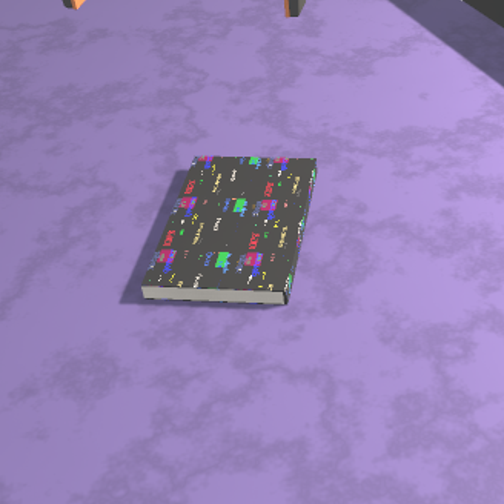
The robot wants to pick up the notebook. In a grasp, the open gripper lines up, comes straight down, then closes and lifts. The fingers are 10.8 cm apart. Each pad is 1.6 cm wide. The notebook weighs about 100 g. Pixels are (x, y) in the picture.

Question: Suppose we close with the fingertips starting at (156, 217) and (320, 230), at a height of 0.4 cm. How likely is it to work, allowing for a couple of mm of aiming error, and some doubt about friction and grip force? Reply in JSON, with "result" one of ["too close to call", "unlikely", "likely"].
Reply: {"result": "likely"}
